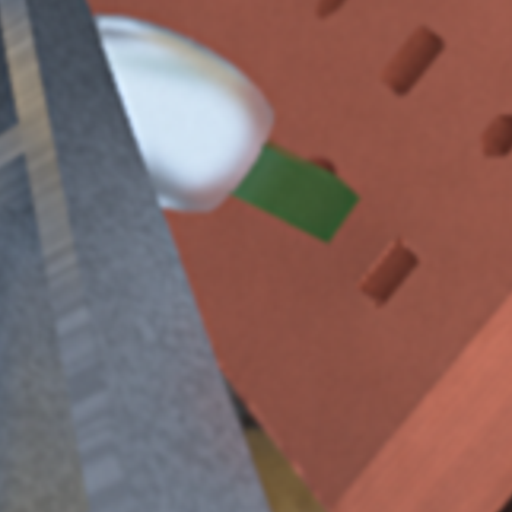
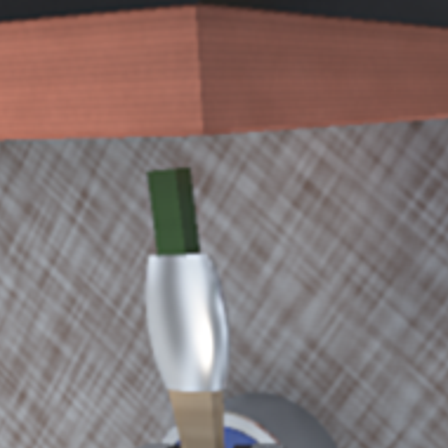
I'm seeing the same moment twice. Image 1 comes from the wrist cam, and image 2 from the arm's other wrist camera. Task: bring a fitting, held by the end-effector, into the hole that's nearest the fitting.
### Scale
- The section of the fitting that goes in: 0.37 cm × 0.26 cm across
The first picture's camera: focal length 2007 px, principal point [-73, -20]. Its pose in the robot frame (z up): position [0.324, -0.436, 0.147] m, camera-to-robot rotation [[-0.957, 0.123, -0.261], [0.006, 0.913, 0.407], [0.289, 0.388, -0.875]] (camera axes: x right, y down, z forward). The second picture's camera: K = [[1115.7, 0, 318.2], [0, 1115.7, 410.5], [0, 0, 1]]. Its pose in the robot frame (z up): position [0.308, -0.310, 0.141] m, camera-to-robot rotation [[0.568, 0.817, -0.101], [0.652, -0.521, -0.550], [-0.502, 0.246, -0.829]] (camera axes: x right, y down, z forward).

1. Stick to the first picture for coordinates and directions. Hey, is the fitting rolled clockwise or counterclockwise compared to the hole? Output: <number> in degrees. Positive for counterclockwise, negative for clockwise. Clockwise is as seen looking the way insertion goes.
1
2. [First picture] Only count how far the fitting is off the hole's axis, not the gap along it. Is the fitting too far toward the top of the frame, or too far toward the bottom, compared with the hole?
Too far toward the top
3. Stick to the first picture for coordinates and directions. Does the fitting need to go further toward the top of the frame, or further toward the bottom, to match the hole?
Further toward the bottom
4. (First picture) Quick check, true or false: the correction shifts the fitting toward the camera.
True
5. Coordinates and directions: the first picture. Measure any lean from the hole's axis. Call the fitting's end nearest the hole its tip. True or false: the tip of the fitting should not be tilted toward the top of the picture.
True
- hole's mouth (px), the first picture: [388, 273]
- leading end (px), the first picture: [335, 211]
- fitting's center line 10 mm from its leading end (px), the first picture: [222, 152]
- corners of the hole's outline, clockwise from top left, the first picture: [397, 238], [419, 260], [379, 308], [358, 285]
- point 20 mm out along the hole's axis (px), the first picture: [170, 134]
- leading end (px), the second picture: [168, 168]
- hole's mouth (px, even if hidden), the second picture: [152, 134]
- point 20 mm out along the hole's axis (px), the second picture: [166, 333]
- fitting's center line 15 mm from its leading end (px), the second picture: [186, 314]
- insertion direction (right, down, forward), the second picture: [-0.03, -0.96, -0.27]
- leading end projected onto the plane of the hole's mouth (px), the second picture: [166, 132]
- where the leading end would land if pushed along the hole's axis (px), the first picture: [371, 235]
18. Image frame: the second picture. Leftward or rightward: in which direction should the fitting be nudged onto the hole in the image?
Leftward
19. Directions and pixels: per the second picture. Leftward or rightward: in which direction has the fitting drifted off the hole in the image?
Rightward
